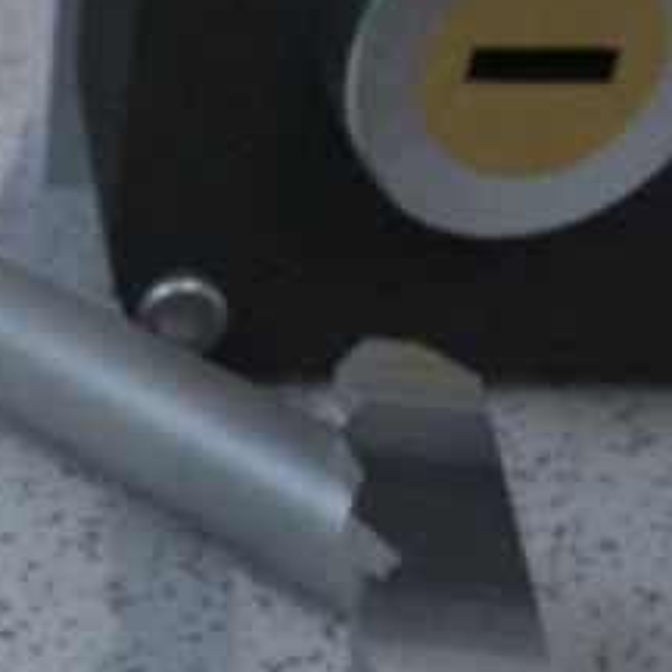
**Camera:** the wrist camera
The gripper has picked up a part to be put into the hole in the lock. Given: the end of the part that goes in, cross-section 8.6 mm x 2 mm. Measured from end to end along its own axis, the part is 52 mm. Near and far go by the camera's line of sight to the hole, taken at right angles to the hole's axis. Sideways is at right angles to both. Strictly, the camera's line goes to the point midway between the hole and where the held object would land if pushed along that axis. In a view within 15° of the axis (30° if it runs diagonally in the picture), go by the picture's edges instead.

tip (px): (387, 356)
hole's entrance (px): (542, 65)
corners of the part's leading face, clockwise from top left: (367, 338), (416, 343), (407, 373), (360, 369)
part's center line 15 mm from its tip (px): (416, 517)
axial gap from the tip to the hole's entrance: 20 mm
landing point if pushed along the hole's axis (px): (321, 197)
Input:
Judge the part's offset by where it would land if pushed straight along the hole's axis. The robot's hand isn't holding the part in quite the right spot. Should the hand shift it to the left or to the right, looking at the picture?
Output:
It should shift it to the right.
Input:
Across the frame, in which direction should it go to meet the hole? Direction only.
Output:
right
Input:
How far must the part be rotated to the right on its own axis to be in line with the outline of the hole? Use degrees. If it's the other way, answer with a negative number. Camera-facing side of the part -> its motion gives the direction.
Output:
-1
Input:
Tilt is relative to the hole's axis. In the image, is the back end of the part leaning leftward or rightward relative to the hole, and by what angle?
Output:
Leftward, 6°
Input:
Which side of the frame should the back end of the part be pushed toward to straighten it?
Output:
Right
